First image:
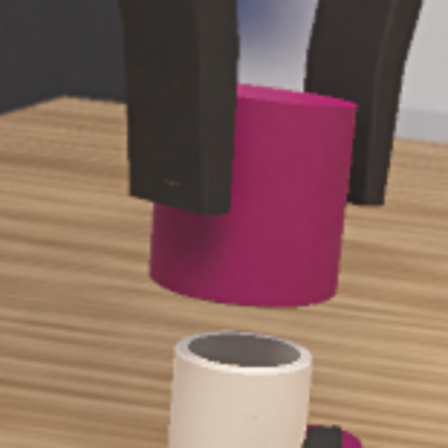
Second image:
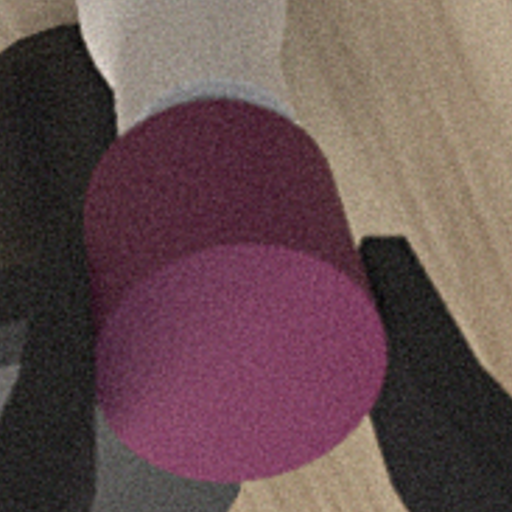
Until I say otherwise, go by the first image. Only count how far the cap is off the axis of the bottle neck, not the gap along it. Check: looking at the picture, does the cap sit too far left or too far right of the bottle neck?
Too far left
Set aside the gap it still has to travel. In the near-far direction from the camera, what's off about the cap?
It's too near the camera.
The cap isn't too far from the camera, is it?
No, it isn't.
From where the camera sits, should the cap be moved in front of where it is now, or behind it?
behind
